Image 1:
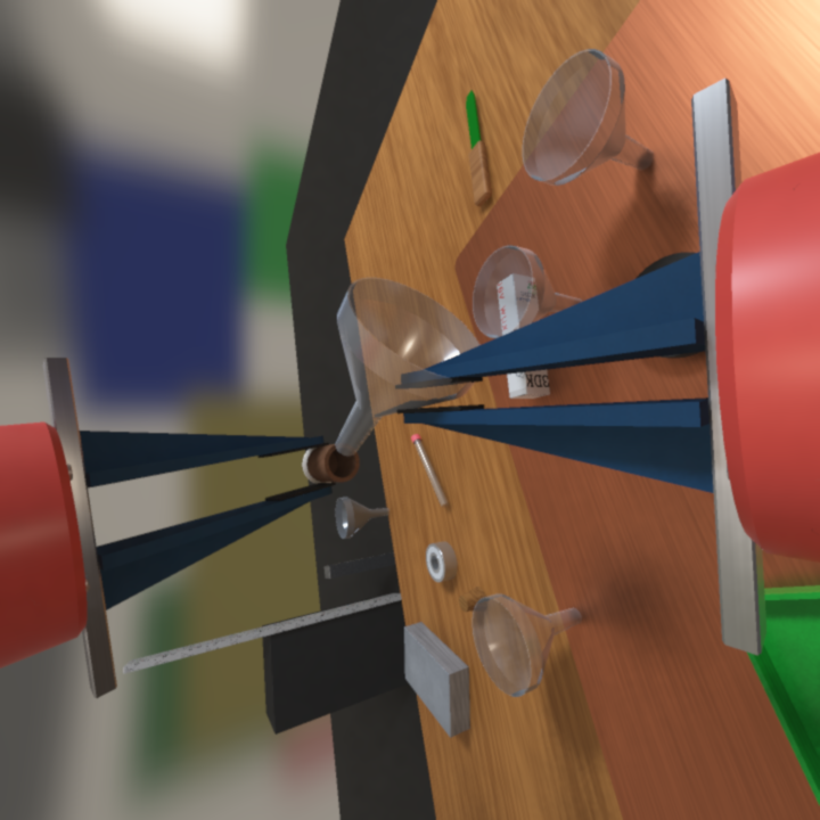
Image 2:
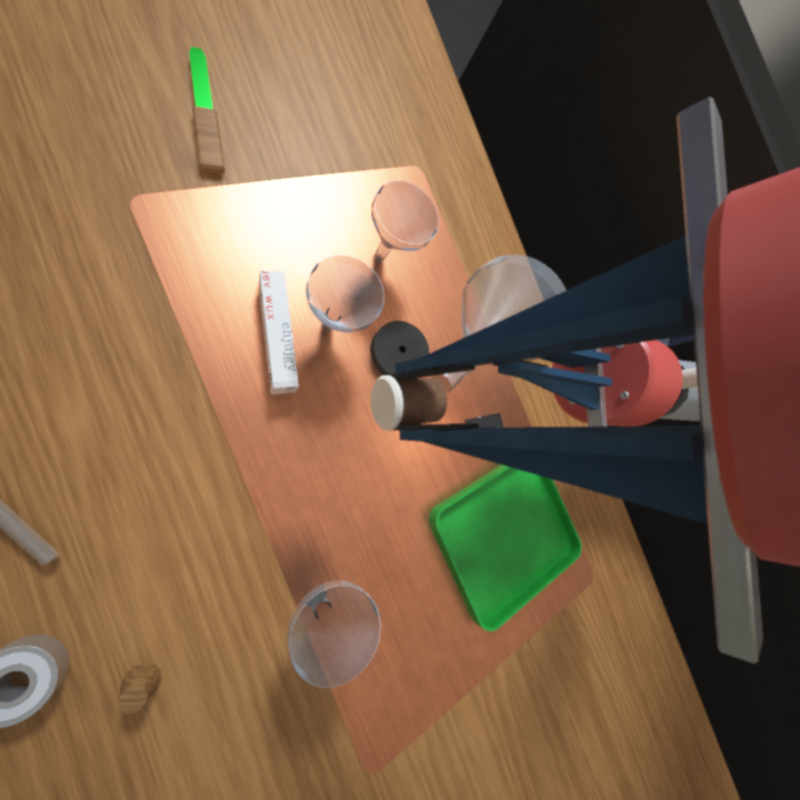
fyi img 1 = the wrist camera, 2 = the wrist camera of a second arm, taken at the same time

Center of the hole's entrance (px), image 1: [342, 462]
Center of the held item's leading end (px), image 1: [346, 447]
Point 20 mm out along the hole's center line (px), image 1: [362, 461]
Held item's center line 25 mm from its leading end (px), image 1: [366, 413]
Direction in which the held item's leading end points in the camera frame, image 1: [-0.47, 0.66, 0.58]
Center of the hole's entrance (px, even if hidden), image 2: [433, 400]
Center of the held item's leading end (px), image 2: [441, 383]
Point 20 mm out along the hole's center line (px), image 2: [467, 397]
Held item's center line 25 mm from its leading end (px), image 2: [470, 354]
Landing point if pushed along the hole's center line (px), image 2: [431, 383]
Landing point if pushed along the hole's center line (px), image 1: [340, 447]
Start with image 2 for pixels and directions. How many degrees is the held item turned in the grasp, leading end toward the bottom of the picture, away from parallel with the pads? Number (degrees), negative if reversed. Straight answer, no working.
40
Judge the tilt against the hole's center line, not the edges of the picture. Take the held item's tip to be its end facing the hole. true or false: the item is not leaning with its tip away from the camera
true
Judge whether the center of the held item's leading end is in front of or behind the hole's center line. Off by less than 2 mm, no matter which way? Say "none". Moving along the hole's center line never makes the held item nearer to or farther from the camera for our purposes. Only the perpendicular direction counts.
none
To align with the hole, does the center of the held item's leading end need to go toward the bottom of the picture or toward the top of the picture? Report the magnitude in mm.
7.2 mm down
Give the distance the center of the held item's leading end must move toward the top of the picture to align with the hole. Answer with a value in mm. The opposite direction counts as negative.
-7.2
